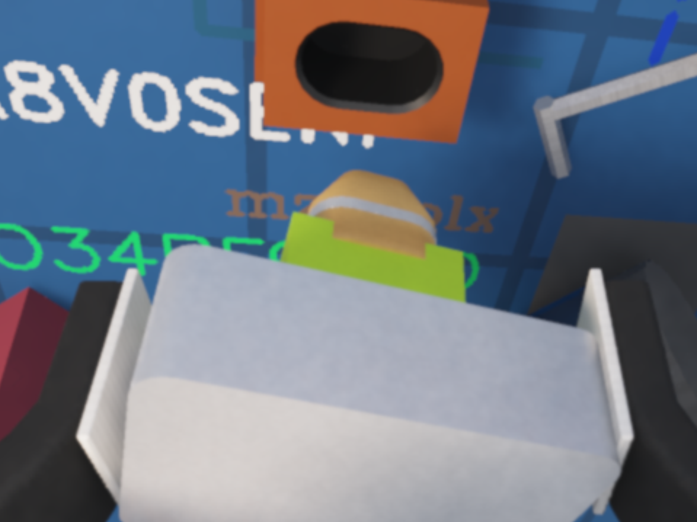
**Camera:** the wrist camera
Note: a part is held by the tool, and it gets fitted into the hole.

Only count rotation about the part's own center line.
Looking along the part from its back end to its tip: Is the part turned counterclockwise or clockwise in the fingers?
clockwise

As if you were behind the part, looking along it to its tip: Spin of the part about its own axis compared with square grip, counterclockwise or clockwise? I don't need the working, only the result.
clockwise
